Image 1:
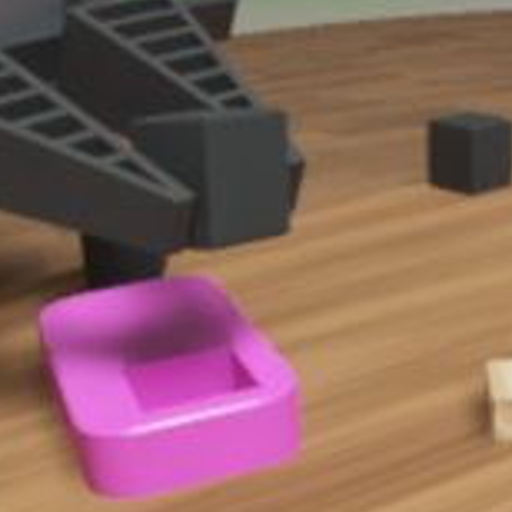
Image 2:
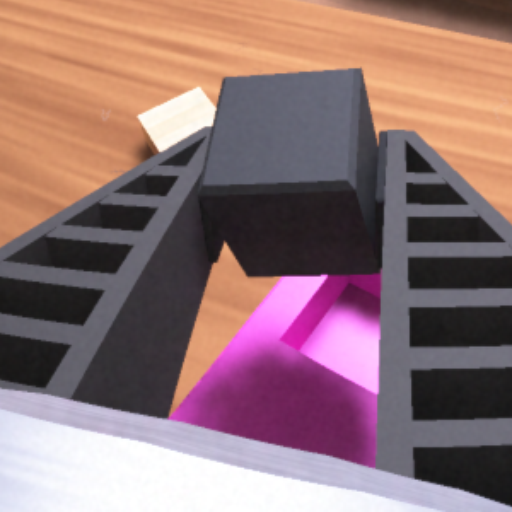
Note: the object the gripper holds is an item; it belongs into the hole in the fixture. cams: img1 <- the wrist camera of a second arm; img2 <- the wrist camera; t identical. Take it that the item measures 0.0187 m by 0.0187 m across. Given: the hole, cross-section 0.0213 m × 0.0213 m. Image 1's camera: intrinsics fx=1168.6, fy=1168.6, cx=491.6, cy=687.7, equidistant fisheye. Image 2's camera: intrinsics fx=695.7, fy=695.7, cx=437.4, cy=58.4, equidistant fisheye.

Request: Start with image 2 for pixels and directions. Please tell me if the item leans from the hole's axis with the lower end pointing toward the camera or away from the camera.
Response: away
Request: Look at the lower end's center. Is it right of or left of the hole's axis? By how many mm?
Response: 5.7 mm left
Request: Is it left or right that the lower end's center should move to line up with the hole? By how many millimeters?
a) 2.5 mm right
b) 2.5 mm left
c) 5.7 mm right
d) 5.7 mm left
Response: c
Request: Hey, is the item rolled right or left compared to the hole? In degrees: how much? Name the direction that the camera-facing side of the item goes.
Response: 29 degrees right
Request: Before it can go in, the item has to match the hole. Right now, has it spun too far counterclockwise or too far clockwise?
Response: counterclockwise
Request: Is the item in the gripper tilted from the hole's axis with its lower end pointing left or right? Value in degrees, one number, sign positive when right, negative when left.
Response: 7
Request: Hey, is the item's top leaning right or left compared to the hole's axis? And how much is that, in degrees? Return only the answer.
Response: 7 degrees left
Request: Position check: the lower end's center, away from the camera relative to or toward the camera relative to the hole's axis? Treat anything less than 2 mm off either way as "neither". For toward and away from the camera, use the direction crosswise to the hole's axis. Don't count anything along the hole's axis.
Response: away
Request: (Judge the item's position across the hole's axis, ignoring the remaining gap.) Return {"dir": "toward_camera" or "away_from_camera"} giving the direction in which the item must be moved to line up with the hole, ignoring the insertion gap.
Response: {"dir": "toward_camera"}
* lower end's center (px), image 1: (214, 240)
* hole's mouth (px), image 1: (188, 377)
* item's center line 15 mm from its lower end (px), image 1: (209, 155)
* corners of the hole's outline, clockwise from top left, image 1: (120, 370), (230, 345), (261, 386), (143, 413)
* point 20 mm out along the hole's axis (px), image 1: (176, 273)
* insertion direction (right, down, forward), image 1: [-0.01, 0.77, 0.63]
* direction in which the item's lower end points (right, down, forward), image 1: [-0.01, 0.86, 0.52]
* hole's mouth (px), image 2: (365, 322)
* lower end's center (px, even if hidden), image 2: (317, 221)
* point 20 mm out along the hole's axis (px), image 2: (361, 259)
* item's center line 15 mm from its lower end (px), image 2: (294, 161)
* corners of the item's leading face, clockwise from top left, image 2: (268, 176), (377, 170), (375, 271), (255, 274)
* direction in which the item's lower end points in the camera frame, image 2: [0.07, 0.70, 0.71]
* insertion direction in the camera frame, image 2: [-0.05, 0.76, 0.65]
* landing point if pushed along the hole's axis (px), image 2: (330, 303)
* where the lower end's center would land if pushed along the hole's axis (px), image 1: (227, 369)
